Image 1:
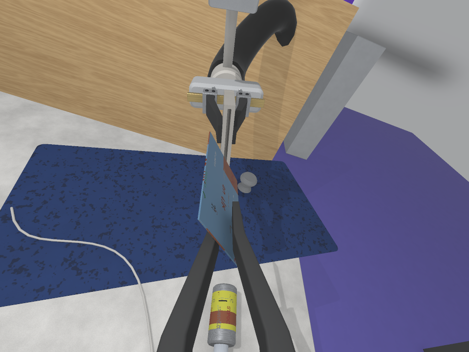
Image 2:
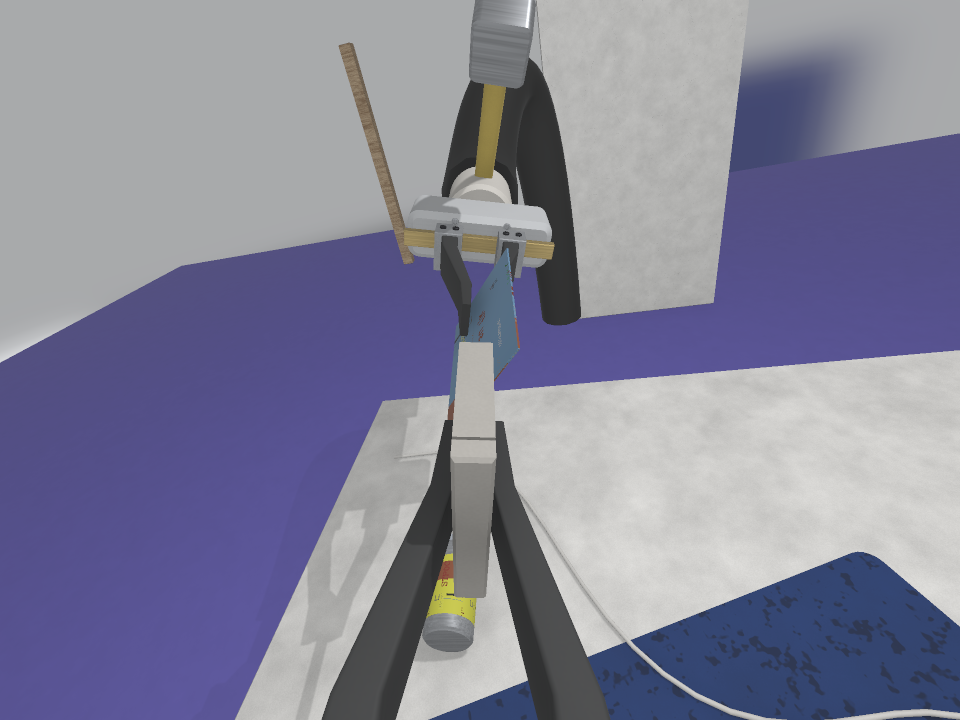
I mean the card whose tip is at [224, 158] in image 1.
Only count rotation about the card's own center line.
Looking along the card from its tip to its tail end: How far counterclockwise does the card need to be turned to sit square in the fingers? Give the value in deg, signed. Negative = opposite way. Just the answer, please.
24
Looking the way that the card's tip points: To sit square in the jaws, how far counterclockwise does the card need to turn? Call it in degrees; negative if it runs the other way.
-24
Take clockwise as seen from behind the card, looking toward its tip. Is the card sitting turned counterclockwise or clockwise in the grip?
Counterclockwise
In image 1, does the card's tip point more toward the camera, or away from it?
Away
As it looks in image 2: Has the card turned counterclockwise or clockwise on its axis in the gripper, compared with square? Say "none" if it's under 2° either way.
Clockwise
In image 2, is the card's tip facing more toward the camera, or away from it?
Toward
